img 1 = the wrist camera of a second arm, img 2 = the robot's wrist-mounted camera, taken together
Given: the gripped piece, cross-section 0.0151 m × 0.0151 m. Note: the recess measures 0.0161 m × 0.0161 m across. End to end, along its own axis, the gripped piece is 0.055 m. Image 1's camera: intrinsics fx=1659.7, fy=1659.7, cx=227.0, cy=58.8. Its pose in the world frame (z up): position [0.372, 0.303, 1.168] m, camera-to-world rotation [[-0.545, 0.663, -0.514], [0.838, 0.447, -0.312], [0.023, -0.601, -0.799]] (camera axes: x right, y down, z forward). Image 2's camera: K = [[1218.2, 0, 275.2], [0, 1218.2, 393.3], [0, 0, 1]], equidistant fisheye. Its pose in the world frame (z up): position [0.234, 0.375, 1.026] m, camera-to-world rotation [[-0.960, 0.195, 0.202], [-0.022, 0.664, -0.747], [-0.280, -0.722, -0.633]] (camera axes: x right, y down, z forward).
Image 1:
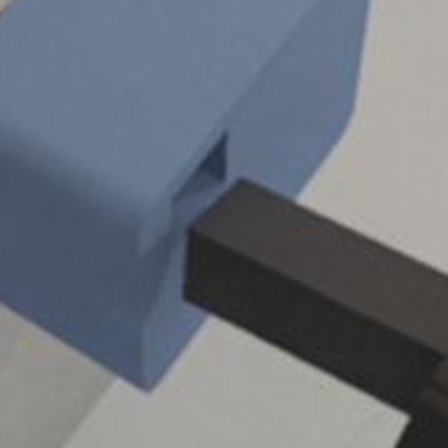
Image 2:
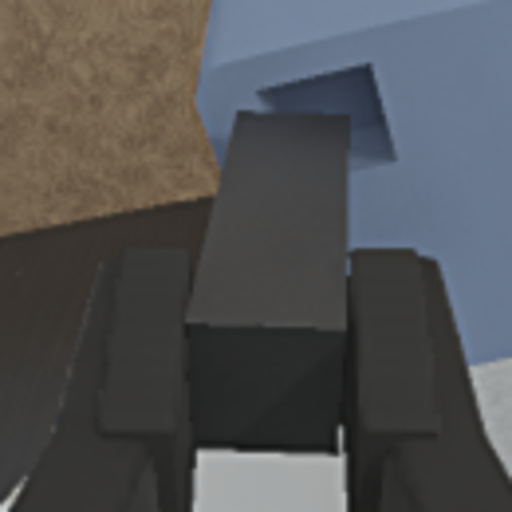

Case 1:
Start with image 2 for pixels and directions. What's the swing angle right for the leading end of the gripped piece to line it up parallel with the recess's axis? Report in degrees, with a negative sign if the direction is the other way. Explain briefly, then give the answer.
Leading end at (292, 163)
50 mm back along its center line: (268, 363)
If it were straight, that would be at (287, 413)
The difference has a component of 17.8 px left
At about 9.85 px/mm, that's 17.8 / 9.85 = 1.8 mm
Its back end leans asin(1.8 / 50) = 2° that way, so its leading end points right
So: -2
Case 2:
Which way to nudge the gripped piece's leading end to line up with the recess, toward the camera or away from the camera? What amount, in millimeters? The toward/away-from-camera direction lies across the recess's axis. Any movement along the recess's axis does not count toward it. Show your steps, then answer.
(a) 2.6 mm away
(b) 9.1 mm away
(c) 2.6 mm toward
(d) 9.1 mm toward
Image 2: leading end at (292, 163), recess at (328, 126)
Image 1: leading end at (211, 237), recess at (199, 191)
Let g be the gap along the axis, d the offset away from image 2's camera, and s the offset to the right in image 2
s ≈ -4.9 mm
In image 2 it looks 5.0 mm out along the axis: 0.49 g + 0.87 d + 0.03 s = 5.0
In image 1 it looks 5.2 mm out along the axis: 0.96 g + 0.21 d + 0.2 s = 5.2
Solving: g = 5.9 mm, d = 2.6 mm
So: c
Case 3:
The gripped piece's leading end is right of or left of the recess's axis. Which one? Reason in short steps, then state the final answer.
Leading end at (292, 163), recess at (328, 126)
Gap along the axis ≈ 5.8 mm
Pushed straight in, it lands at (293, 142)
Its miss has a component of 35.3 px left
Scale that way ≈ 7.21 px/mm
Offset = 35.3 / 7.21 = 4.9 mm
So: Left
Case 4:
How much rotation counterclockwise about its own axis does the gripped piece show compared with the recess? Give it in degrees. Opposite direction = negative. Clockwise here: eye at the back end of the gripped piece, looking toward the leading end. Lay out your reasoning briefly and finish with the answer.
Across its leading end, its midline runs from (237, 162) to (348, 165)
Matched to the recess, that would run from (239, 176) to (346, 151)
So it's rolled about 16° clockwise
So: -16
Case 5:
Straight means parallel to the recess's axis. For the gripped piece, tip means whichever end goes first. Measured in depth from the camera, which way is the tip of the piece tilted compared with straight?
Away from the camera
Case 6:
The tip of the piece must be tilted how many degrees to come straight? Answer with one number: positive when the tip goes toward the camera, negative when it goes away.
+7°
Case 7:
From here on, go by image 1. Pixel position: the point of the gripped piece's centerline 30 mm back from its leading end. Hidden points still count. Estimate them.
(378, 320)
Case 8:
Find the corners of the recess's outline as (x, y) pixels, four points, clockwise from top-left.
(228, 127), (225, 183), (170, 253), (170, 200)
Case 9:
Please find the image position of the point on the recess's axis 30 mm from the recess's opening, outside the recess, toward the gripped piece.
(363, 284)
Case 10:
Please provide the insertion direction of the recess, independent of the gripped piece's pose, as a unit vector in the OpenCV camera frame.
[-0.84, -0.45, 0.31]
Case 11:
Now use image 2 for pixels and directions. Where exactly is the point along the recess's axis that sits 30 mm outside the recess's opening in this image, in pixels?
(331, 249)
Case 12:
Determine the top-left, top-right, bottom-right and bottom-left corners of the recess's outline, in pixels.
(255, 90), (370, 62), (398, 161), (288, 186)
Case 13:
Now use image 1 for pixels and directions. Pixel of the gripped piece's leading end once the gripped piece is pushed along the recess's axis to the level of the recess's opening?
(180, 219)
